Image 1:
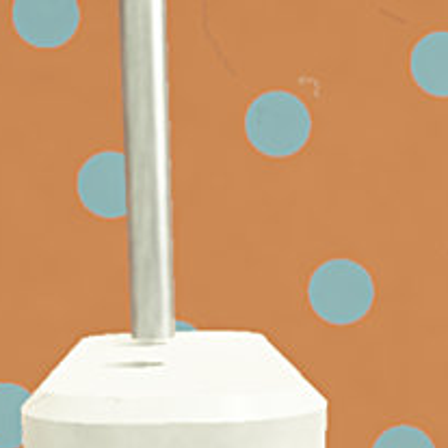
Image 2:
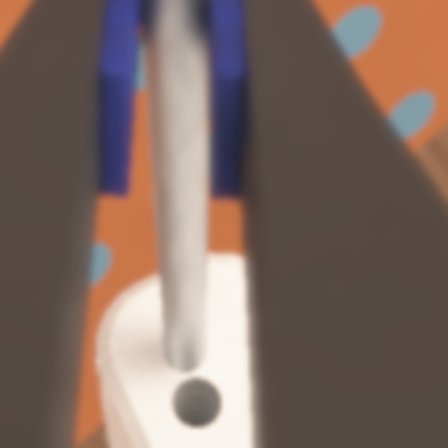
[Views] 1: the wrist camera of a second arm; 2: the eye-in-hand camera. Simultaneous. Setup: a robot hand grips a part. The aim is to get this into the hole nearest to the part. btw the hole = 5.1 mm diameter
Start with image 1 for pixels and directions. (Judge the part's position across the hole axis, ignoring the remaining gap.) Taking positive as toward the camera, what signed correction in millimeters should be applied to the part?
+4.9 mm

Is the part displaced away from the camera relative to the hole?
Yes

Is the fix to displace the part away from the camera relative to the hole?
No

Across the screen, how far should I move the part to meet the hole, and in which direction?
1.3 mm to the left

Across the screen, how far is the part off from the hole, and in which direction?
1.3 mm to the right
